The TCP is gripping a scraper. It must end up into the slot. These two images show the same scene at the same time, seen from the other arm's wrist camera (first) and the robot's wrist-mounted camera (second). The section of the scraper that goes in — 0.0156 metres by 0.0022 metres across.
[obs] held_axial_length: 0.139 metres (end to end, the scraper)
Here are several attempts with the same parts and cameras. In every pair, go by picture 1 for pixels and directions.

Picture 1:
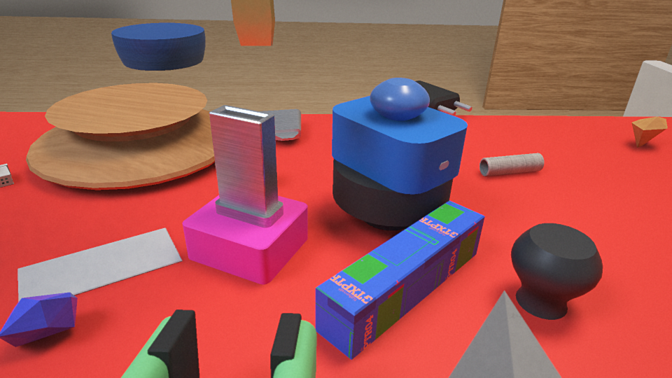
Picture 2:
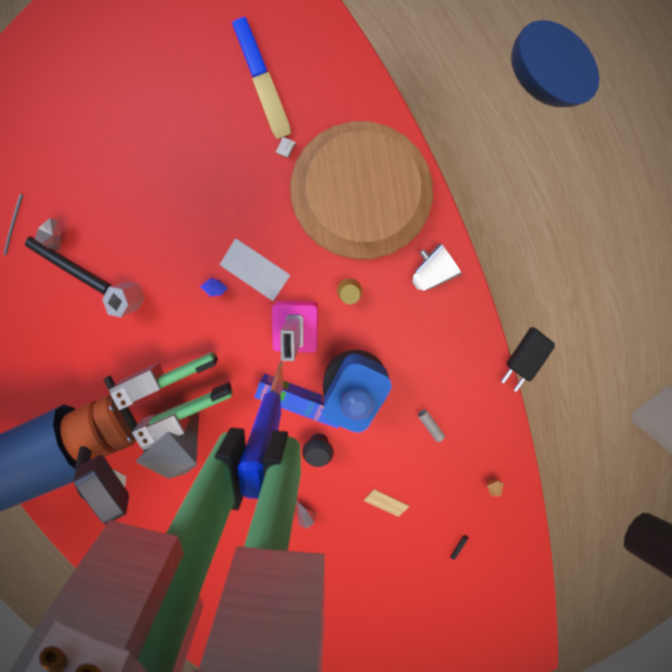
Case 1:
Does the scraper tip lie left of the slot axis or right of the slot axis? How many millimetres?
7.1 mm right
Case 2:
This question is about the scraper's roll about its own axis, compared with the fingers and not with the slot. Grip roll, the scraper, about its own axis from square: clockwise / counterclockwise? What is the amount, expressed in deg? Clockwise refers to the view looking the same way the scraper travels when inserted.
0°
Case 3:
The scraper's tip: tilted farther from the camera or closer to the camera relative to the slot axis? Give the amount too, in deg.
8° closer
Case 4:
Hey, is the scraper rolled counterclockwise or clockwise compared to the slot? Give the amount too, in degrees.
0°
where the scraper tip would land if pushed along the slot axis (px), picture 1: (260, 116)

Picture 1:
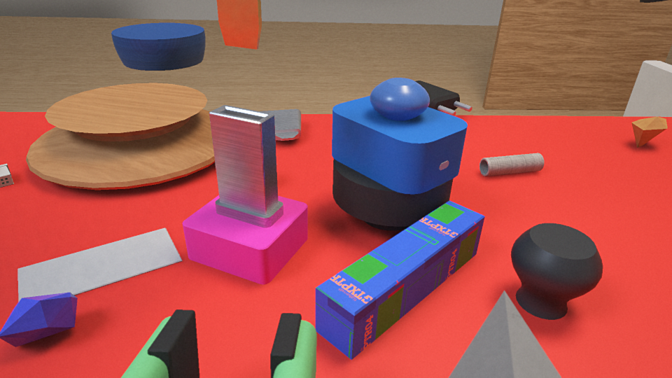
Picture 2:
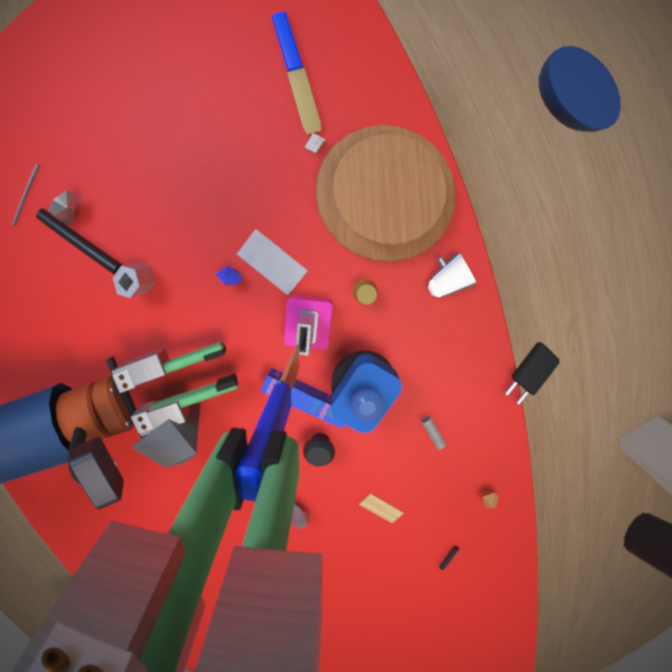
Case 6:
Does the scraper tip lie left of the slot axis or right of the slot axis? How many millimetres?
1.9 mm right
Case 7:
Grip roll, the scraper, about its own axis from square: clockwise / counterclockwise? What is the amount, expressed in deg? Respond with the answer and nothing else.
1° counterclockwise
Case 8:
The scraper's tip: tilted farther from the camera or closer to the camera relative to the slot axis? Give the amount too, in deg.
1° farther
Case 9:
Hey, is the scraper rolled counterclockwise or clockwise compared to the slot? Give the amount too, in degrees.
5° counterclockwise
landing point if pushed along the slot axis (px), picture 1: (246, 114)
